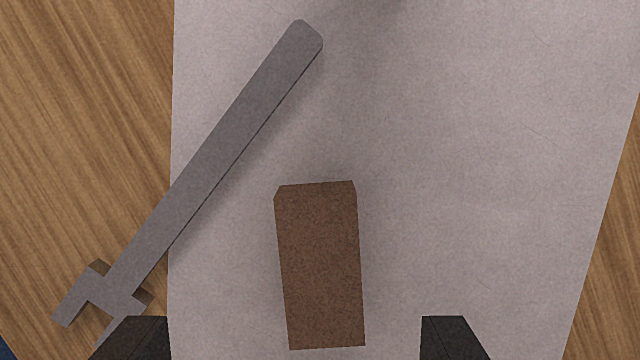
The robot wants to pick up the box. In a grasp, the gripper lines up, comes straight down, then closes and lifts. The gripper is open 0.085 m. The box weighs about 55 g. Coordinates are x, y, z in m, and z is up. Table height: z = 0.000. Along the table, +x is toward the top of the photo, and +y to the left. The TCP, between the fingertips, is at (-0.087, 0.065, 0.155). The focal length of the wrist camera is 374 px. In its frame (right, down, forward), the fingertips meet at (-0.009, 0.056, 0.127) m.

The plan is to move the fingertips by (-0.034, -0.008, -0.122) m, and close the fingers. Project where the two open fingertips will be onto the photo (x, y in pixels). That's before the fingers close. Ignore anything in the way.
(258, 271) and (383, 270)

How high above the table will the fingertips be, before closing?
0.033 m

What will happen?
It's held firmly, and lifts cleanly.

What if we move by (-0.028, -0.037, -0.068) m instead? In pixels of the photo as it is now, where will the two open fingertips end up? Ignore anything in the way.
(294, 307) and (454, 307)
